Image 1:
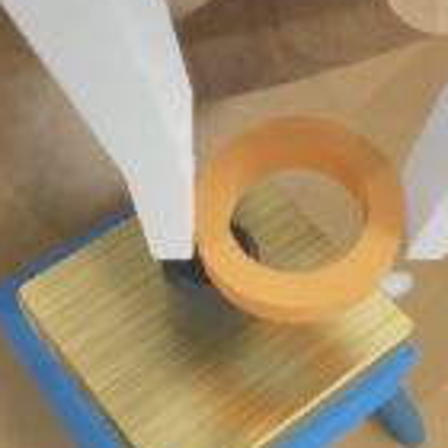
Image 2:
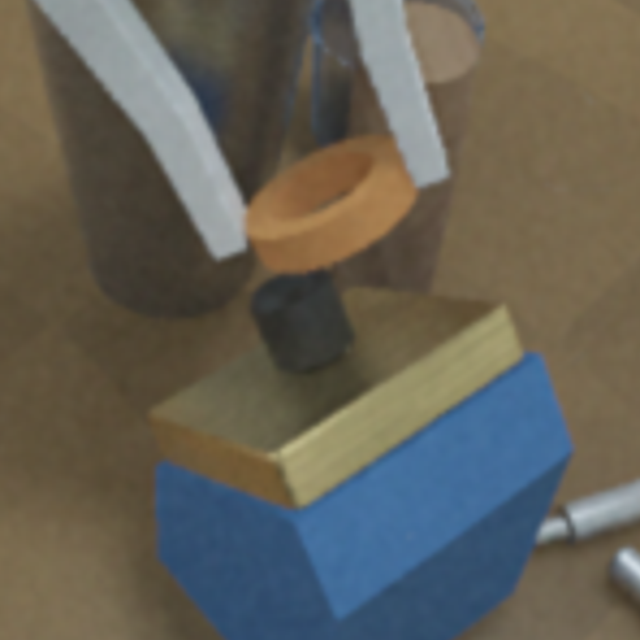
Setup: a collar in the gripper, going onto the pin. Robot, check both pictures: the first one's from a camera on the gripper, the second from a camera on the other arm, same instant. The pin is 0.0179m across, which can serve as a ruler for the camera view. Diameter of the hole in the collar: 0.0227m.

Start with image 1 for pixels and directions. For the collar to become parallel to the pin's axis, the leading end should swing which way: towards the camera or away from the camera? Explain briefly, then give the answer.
If it were straight, the collar would be seen about 34° from end-on
It's seen about 24° from end-on
Its rear end leans 34 - 24 = 10° towards the camera, so its leading end points away from the camera
Answer: Towards
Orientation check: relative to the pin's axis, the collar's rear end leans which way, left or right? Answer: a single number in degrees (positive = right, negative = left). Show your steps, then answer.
Leading end at [296, 228]
10 mm back along its center line: [297, 202]
If it were straight, that would be at [302, 192]
The difference has a component of 4.4 px left
At about 6.37 px/mm, that's 4.4 / 6.37 = 0.7 mm
Its rear end leans asin(0.7 / 10) = 4° that way, so its leading end points right
Answer: -4
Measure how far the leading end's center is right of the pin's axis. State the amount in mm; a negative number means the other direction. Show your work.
Leading end at [296, 228], pin at [210, 251]
Gap along the axis ≈ 8.1 mm
Pushed straight on, it lands at [291, 253]
Its miss has a component of 81.4 px right
Scale that way ≈ 5.64 px/mm
Offset = 81.4 / 5.64 = 14.4 mm
Answer: 14.4
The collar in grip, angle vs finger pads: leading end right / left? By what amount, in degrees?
Right, 5°
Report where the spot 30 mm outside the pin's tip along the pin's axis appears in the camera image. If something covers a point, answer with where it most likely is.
[210, 141]
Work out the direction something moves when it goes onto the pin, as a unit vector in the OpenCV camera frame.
[0.01, 0.50, 0.87]
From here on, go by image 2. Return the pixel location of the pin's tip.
[286, 281]
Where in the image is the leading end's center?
[339, 219]
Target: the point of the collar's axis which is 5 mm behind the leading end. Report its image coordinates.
[327, 198]
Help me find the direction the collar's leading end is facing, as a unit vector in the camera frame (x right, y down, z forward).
[0.49, 0.78, 0.39]
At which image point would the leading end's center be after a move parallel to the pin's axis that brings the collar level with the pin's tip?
[354, 257]
